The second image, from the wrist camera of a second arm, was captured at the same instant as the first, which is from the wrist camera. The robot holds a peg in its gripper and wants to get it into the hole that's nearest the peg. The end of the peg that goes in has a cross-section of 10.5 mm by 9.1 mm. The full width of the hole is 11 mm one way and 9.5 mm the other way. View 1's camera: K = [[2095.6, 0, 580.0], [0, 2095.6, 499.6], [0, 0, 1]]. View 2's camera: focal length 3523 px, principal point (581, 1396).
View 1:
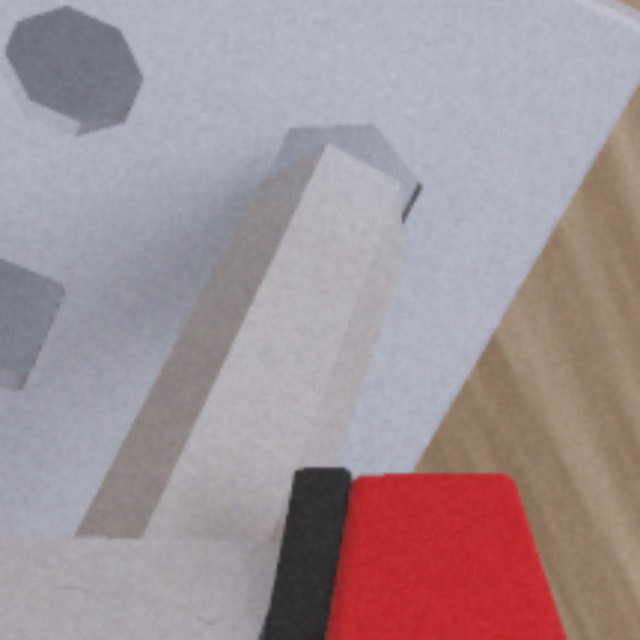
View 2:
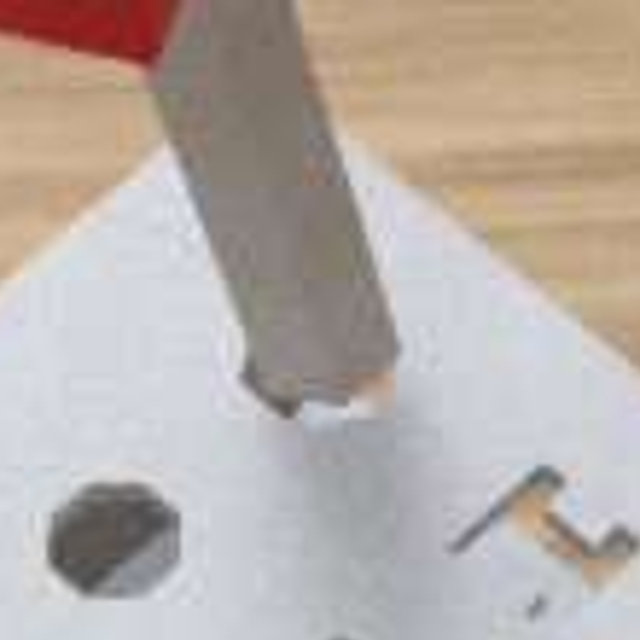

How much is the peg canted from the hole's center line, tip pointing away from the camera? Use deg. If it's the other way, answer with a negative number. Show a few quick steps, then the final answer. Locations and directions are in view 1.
If it were straight, the peg would be seen about 30° from end-on
It's seen about 24° from end-on
Its back end leans 30 - 24 = 6° closer to the camera, so its tip points farther from the camera
Final answer: +6

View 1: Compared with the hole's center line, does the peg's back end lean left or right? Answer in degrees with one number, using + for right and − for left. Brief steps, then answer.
Tip at (333, 219)
30 mm back along its center line: (242, 432)
If it were straight, that would be at (288, 498)
The difference has a component of 54.8 px left
At about 18.97 px/mm, that's 54.8 / 18.97 = 2.9 mm
Its back end leans asin(2.9 / 30) = 6° that way, so its tip points right
Final answer: -6

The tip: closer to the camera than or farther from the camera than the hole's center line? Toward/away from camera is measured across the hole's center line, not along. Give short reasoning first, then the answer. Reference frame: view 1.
View 1: tip at (333, 219), hole at (340, 190)
View 2: tip at (325, 340), hole at (320, 361)
Let g be the gap along the axis, d the offset away from view 1's camera, and s the offset to the right in view 1
s ≈ -0.2 mm
In view 1 it looks 1.9 mm out along the axis: 0.49 g + 0.87 d = 1.9
In view 2 it looks 1.2 mm out along the axis: 0.58 g - 0.45 d + 0.68 s = 1.2
Solving: g = 2.8 mm, d = 0.6 mm
Final answer: Farther

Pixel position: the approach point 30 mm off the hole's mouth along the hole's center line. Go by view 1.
(297, 458)

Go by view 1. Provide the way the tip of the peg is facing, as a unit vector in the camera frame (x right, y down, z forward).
[0.06, -0.49, 0.87]

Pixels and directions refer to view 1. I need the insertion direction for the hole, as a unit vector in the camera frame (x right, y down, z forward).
[-0.01, -0.61, 0.79]

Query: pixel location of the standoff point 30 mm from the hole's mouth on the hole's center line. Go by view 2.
(291, 41)

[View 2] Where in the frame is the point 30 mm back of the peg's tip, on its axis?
(216, 29)

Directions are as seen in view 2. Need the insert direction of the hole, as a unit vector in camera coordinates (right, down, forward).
[-0.02, 0.33, 0.94]

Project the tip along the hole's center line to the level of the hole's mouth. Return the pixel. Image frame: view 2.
(327, 366)

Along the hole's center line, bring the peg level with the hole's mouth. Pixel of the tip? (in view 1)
(336, 198)
